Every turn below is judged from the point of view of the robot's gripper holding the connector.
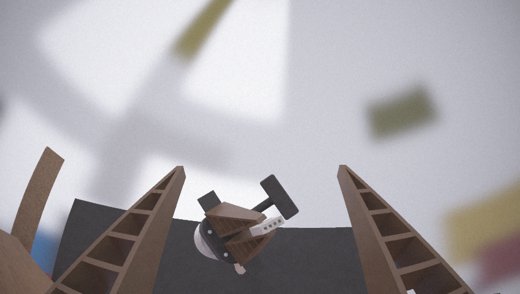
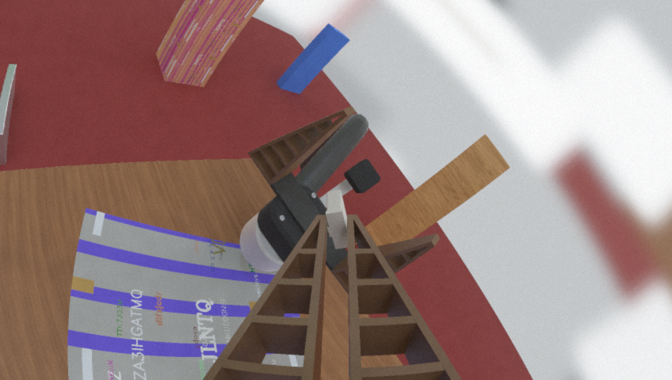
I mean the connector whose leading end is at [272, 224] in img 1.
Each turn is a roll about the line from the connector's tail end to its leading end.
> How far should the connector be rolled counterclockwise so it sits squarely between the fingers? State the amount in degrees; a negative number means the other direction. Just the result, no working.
-10.1
